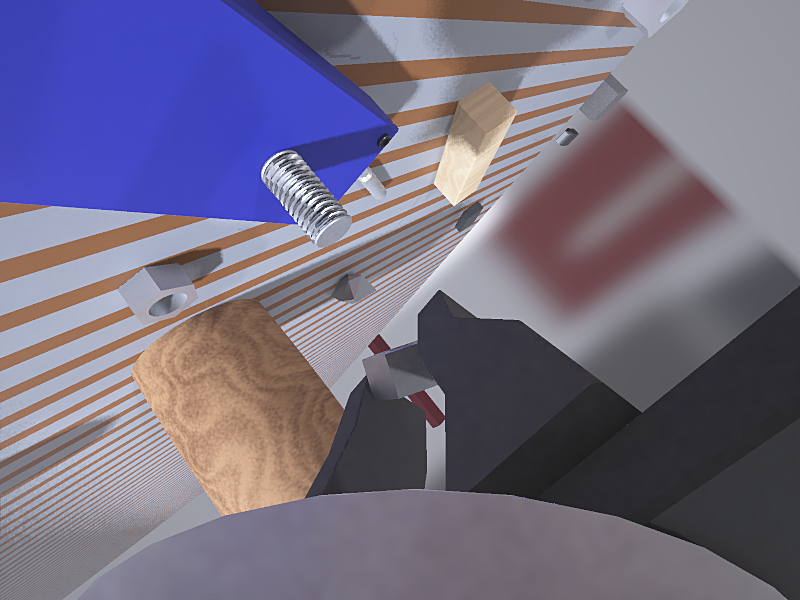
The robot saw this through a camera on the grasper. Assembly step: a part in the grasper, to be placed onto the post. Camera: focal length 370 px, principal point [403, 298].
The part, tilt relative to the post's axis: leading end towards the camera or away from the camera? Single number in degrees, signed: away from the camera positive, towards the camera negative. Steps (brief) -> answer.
If it were straight, the part would be seen about 88° from end-on
It's seen about 91° from end-on
Its tail end leans 91 - 88 = 3° away from the camera, so its leading end points towards the camera
Answer: -3
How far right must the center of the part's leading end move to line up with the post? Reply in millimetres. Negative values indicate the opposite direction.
4.0
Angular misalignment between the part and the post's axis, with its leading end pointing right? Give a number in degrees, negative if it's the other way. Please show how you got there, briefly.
Leading end at [405, 345]
10 mm back along its center line: [418, 384]
If it were straight, that would be at [431, 377]
The difference has a component of 15.0 px left
At about 4.16 px/mm, that's 15.0 / 4.16 = 3.6 mm
Its tail end leans asin(3.6 / 10) = 21° that way, so its leading end points right
Answer: 21
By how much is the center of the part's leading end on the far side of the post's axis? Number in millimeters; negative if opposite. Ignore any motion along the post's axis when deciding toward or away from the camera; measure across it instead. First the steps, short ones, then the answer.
Leading end at [405, 345], post at [334, 233]
Gap along the axis ≈ 32.9 mm
Pushed straight on, it lands at [324, 244]
Its miss has a component of 2.8 px away from the camera
Scale that way ≈ 1.51 px/mm
Offset = 2.8 / 1.51 = 1.9 mm
Answer: 1.9
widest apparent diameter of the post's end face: 46 px
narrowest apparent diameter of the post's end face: 18 px
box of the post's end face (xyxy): [315, 216, 352, 248]
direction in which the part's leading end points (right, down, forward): [-0.31, -0.94, 0.10]
